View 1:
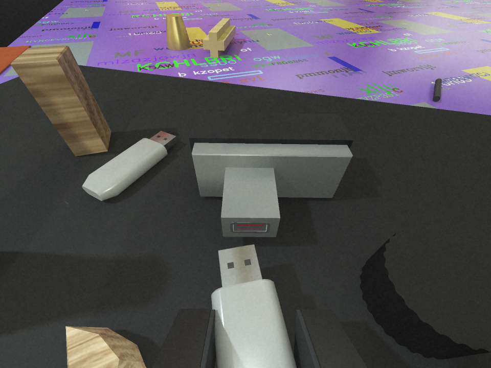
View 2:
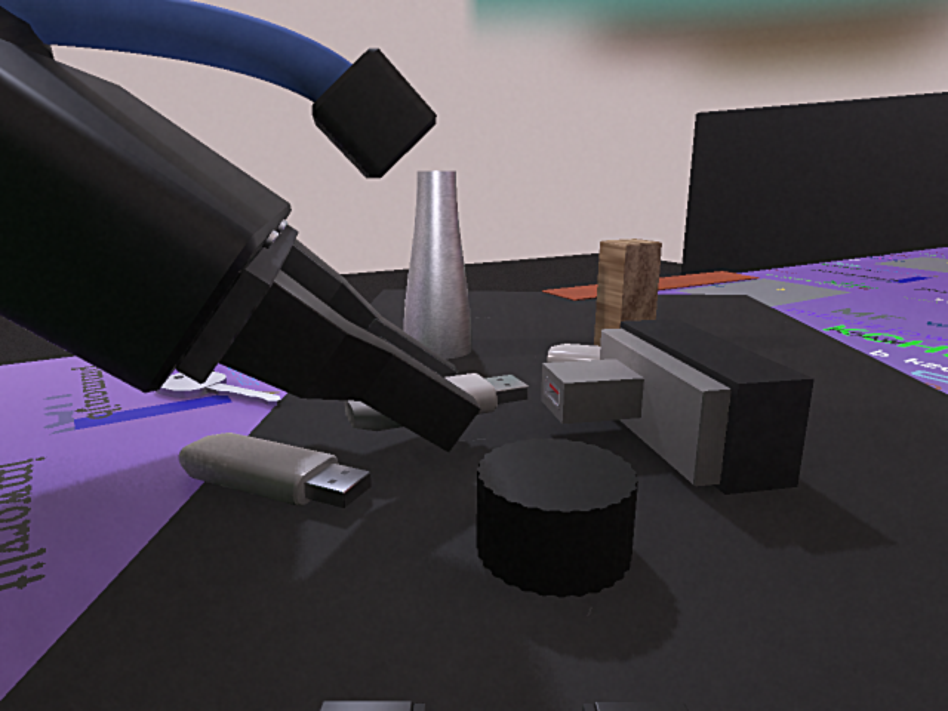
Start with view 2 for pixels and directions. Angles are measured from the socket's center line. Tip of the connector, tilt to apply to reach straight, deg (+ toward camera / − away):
9.9°
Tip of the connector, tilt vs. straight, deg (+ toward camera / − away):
-9.9°
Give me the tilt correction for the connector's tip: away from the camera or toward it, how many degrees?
Toward the camera, 9.9°
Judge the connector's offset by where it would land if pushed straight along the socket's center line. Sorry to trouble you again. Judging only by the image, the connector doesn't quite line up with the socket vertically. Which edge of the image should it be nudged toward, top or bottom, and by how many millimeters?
Bottom, 2.4 mm
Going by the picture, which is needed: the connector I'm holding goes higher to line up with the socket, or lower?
lower
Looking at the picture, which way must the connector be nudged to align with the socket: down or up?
Down
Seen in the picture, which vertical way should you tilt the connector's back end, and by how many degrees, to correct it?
Up, 4.6°
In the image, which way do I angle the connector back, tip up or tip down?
Tip down
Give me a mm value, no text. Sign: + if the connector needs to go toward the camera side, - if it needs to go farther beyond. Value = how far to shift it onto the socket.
4.1
